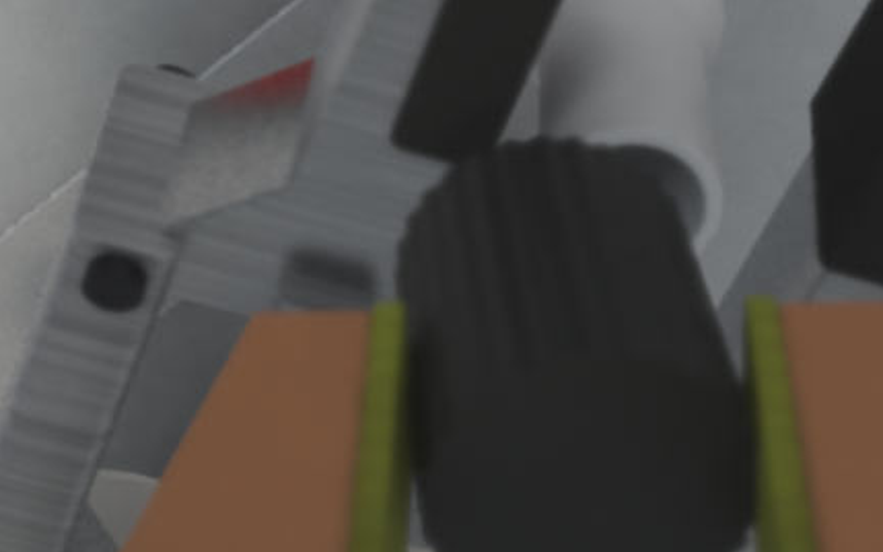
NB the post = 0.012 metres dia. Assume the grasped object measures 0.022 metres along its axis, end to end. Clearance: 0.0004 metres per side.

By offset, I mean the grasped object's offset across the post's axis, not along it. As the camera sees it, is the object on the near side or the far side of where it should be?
the near side
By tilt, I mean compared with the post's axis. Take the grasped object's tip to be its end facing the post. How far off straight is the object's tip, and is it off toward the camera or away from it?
3°, away from the camera
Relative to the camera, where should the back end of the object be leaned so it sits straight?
Away from the camera
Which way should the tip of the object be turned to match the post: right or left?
Right
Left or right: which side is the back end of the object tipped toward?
Right
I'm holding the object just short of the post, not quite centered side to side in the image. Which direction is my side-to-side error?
Leftward.
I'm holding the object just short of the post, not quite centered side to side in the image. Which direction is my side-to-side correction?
Rightward.
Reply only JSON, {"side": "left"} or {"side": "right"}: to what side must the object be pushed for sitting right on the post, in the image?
{"side": "right"}
